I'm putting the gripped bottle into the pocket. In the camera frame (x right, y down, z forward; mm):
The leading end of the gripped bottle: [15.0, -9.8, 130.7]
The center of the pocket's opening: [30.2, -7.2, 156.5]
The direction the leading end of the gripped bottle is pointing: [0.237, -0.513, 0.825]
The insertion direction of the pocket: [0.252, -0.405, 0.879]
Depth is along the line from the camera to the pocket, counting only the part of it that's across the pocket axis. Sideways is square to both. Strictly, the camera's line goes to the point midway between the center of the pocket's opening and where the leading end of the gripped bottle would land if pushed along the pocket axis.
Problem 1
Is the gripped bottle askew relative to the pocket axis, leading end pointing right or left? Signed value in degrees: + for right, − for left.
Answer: -2.3
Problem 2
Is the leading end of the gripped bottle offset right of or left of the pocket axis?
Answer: left
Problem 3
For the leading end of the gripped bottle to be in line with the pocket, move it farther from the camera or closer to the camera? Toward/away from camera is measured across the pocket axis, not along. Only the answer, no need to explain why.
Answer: farther
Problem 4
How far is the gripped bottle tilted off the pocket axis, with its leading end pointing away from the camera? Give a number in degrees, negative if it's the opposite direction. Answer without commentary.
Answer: -6.6
